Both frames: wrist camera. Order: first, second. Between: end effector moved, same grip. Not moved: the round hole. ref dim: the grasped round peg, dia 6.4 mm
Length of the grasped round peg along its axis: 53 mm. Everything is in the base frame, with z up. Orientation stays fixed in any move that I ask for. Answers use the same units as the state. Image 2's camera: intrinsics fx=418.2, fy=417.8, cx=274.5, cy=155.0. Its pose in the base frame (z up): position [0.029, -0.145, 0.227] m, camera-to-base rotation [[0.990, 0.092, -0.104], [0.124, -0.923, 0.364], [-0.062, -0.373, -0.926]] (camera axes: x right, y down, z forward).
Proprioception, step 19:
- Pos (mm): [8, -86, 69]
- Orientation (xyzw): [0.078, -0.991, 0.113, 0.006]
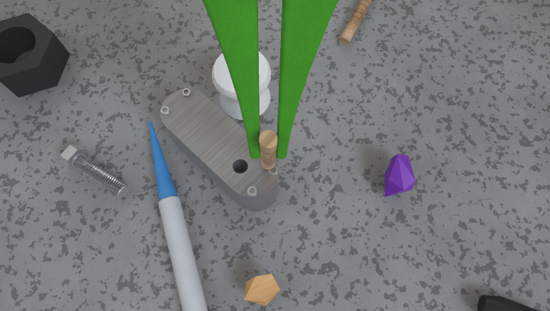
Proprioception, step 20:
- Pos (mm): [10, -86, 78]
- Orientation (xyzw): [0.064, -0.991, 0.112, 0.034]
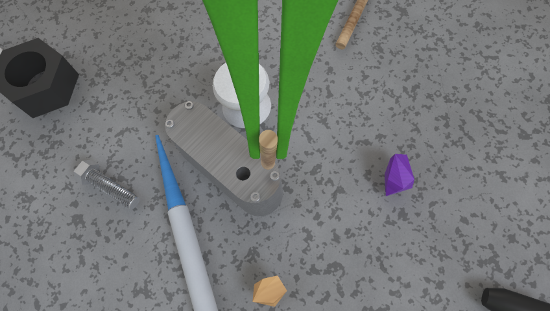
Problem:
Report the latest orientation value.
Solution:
[0.064, -0.991, 0.112, 0.034]

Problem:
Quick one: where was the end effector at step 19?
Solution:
[8, -86, 69]
